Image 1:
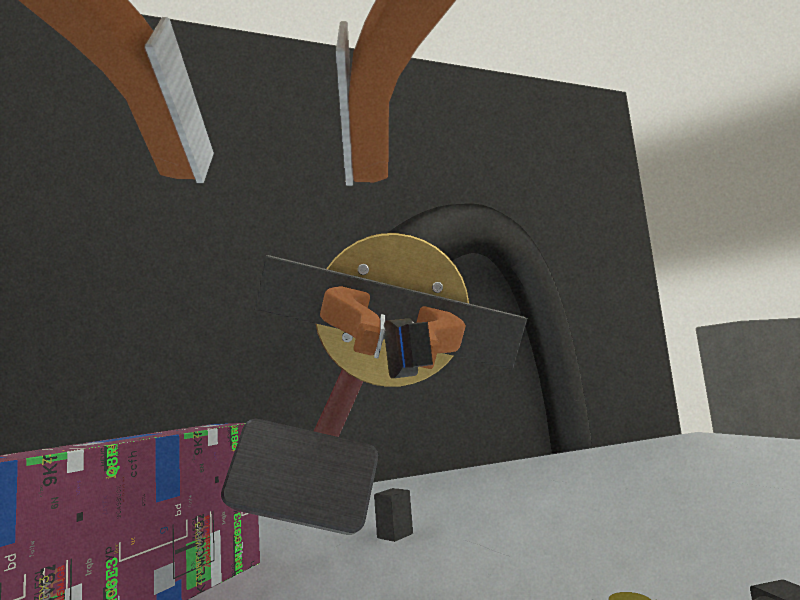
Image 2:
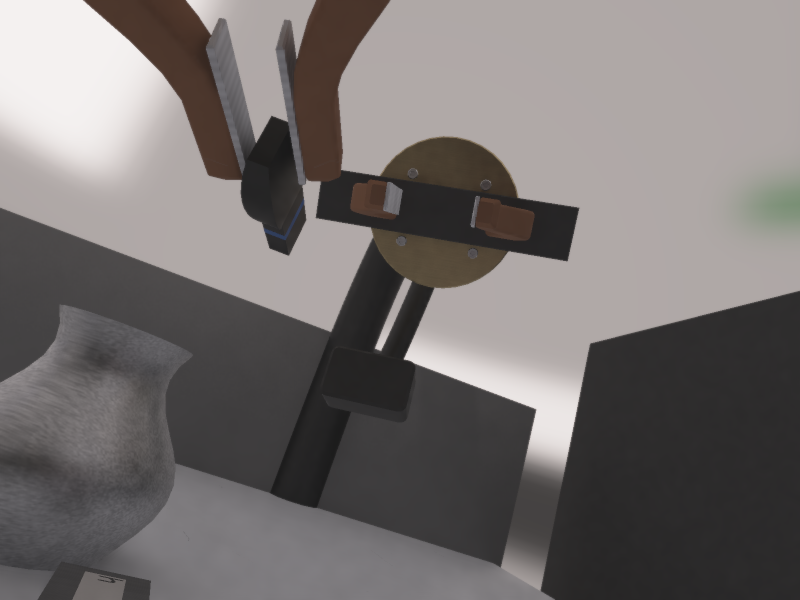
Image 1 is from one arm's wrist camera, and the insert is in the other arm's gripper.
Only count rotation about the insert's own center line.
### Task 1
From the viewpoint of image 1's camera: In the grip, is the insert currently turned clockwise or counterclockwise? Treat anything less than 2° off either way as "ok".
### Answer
counterclockwise
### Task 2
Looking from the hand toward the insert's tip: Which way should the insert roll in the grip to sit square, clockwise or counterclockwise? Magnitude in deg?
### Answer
counterclockwise, 20°
